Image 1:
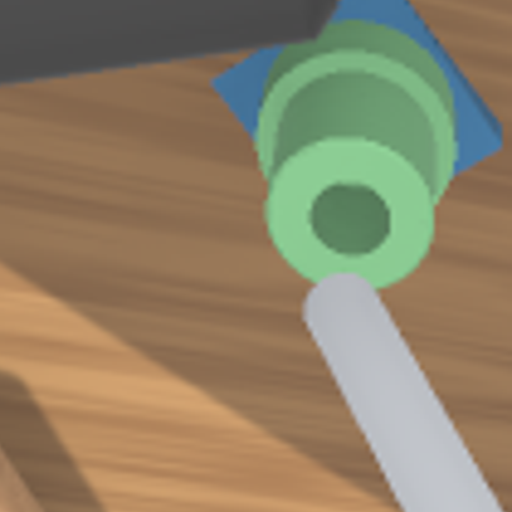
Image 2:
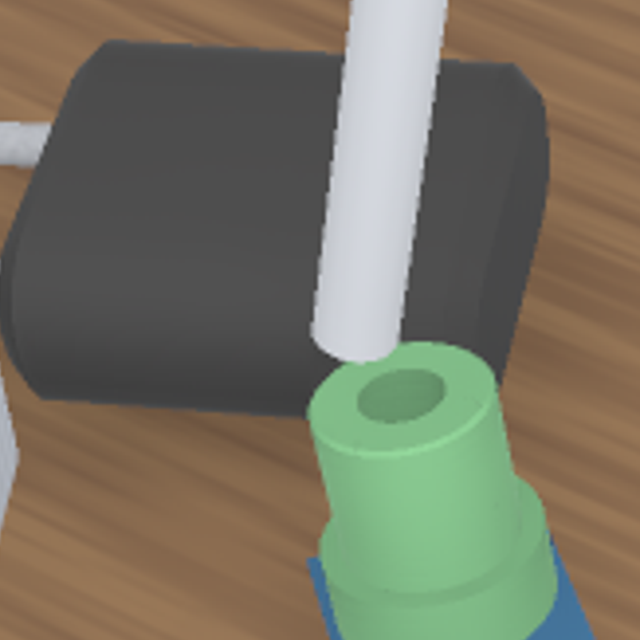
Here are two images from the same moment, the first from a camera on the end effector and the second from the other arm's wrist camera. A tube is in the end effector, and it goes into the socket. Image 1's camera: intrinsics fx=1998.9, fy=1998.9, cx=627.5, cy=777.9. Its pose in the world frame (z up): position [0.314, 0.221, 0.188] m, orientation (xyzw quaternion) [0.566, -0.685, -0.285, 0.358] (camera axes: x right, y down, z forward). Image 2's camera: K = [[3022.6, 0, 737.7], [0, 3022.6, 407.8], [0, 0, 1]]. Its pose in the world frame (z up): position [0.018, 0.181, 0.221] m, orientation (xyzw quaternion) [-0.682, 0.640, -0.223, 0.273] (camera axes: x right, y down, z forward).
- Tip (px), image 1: (341, 307)
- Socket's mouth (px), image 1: (350, 219)
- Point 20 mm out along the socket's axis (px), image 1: (342, 324)
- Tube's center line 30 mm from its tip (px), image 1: (430, 471)
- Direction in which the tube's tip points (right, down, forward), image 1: [-0.36, -0.63, 0.69]
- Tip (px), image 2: (355, 334)
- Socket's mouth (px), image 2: (401, 395)
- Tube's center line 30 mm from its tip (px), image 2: (394, 39)
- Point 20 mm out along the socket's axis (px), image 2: (358, 204)
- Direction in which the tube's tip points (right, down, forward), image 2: [-0.18, 0.75, 0.64]
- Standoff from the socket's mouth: 9.6 mm
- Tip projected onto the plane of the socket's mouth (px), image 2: (376, 424)
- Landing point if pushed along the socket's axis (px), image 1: (345, 258)
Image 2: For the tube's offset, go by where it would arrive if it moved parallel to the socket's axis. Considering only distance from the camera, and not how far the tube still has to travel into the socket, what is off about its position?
It is too close to the camera
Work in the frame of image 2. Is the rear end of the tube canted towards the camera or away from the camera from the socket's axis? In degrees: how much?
Towards, 7°
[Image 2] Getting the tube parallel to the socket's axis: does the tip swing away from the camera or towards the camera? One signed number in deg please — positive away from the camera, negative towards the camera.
-7
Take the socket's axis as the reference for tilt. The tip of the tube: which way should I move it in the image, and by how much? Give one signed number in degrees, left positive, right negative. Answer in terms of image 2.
-16°
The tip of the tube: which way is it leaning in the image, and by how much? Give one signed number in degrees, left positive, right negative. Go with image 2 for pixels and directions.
16°
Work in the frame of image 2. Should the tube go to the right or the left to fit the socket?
It should go to the right.
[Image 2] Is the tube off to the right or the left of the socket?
It's off to the left.
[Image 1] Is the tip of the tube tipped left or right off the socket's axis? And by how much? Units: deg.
Left, 17°
